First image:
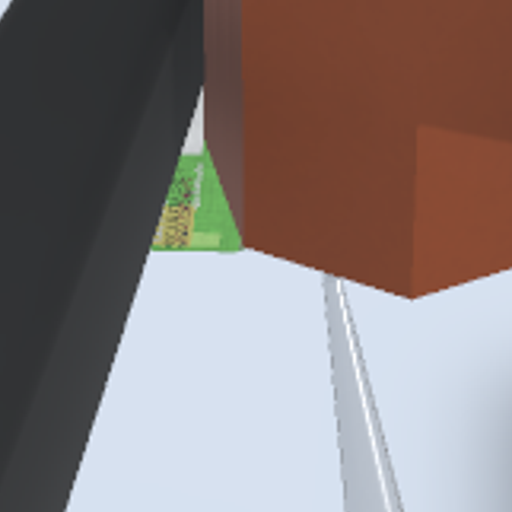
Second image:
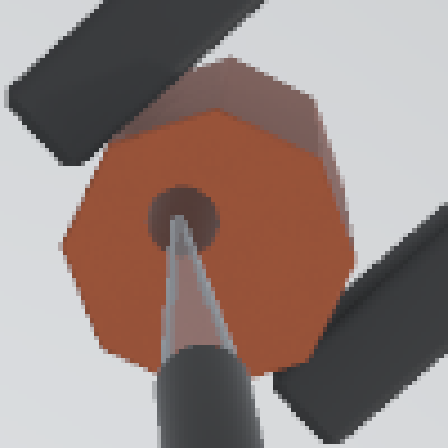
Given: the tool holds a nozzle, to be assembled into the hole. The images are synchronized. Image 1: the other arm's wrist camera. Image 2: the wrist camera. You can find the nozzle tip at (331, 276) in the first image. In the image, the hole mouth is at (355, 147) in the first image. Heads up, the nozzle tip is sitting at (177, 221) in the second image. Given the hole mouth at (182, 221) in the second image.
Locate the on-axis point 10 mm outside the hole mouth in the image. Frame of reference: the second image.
(178, 239)
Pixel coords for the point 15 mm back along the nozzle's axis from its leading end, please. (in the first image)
(356, 413)
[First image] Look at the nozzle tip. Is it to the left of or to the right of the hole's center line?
Left
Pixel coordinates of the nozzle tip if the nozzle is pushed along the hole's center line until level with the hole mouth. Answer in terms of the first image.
(333, 160)
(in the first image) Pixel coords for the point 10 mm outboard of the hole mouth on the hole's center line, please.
(353, 245)
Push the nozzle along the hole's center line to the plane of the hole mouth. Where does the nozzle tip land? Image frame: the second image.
(183, 201)
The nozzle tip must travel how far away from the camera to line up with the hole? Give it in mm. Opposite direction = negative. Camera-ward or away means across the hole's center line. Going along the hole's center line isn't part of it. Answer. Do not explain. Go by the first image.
1.6
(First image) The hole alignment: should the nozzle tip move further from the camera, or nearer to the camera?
Further
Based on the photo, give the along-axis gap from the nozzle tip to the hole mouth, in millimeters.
11.7 mm
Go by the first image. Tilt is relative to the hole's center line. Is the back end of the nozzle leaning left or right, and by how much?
Right, 9°
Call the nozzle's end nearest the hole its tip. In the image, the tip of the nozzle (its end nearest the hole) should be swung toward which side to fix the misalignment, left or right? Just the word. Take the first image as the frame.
right
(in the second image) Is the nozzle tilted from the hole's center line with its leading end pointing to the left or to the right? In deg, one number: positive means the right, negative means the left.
-6
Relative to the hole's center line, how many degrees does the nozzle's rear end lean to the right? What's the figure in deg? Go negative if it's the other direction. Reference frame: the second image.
6
